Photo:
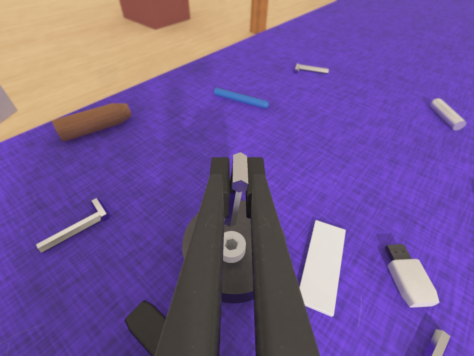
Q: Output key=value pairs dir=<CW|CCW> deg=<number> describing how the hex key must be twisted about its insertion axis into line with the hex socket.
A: dir=CW deg=15
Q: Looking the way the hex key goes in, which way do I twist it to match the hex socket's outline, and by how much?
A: Clockwise, 15°
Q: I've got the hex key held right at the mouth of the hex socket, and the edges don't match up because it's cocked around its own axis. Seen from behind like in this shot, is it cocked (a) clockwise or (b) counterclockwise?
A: b
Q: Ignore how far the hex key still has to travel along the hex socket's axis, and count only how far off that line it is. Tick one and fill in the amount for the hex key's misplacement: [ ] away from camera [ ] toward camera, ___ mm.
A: Away from camera, 5.0 mm
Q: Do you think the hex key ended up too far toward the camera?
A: No
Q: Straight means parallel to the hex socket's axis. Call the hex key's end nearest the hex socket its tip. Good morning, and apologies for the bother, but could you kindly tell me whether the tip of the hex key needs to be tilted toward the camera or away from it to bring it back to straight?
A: Away
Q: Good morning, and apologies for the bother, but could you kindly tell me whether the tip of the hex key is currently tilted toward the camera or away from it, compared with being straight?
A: Toward
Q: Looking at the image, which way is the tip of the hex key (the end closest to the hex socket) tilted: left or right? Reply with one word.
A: left
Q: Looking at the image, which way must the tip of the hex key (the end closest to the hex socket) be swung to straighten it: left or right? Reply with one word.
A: right
